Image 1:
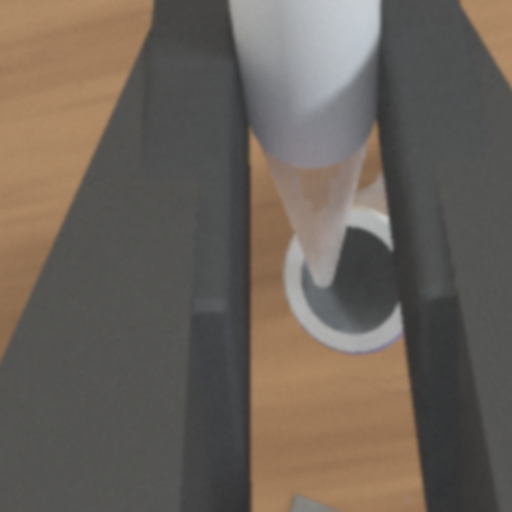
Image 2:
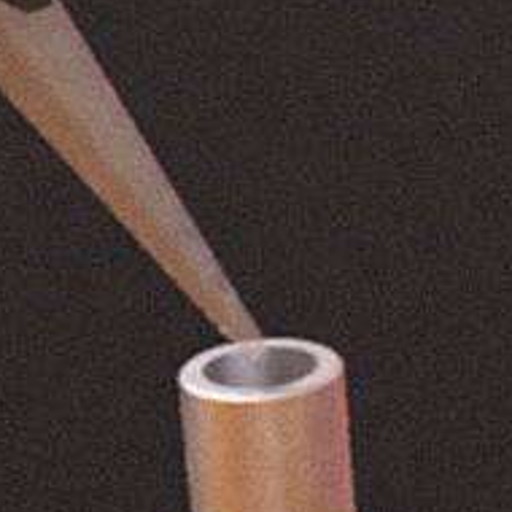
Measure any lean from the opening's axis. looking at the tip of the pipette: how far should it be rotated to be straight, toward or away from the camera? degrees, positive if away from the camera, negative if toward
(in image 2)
+7°
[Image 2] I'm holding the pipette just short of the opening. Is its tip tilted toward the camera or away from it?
Toward the camera.
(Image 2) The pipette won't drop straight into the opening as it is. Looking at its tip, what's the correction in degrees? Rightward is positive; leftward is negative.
-31°
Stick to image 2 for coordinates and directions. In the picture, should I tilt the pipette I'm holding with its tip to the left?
Yes
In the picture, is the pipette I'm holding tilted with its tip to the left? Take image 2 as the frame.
No
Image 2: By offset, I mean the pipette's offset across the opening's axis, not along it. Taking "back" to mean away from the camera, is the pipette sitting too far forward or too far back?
too far forward
